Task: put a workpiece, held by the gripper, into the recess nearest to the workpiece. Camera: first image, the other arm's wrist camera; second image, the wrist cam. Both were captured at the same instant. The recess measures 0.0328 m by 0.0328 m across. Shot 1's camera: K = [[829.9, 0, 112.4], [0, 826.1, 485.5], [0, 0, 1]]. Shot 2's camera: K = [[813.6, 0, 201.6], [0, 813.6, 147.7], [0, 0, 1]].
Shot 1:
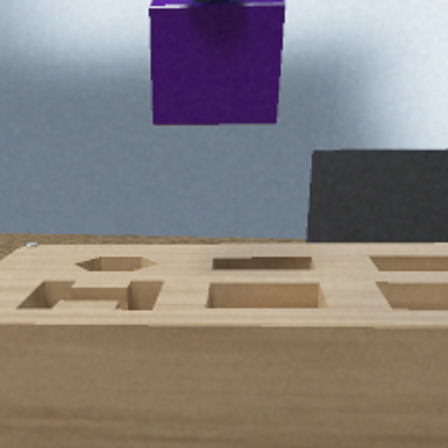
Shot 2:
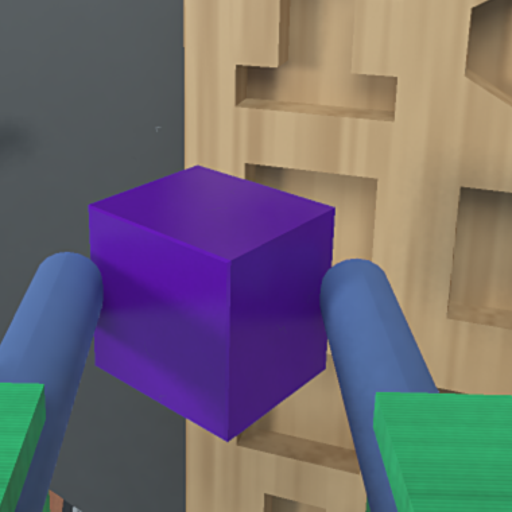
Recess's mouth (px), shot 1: [265, 294]
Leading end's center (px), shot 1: [217, 99]
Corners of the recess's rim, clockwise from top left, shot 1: [210, 282], [319, 282], [329, 308], [205, 307]
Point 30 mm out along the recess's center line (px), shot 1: [270, 184]
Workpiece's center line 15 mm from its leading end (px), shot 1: [218, 39]
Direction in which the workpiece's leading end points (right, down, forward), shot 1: [0.07, 0.68, 0.73]
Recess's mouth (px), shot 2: [306, 233]
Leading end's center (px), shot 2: [260, 262]
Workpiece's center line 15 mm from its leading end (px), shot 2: [206, 291]
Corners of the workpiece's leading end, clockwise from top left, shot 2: [198, 164], [336, 206], [327, 368], [198, 308]
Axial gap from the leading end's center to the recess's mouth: 51.2 mm
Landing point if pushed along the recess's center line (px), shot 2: [321, 177]
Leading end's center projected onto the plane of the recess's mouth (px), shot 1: [212, 292]
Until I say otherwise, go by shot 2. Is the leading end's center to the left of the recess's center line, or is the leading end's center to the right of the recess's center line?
Right
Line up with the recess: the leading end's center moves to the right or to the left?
Left
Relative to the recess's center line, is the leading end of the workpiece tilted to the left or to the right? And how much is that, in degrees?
Right, 22 deg
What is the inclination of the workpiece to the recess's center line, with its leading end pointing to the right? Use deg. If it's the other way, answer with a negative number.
22
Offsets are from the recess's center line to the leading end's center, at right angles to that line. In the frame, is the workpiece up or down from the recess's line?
It's up from the line in the frame.
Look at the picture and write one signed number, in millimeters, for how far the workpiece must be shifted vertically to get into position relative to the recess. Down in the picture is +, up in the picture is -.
+15.1 mm
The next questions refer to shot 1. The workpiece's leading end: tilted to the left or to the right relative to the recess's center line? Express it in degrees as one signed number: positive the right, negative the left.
-1
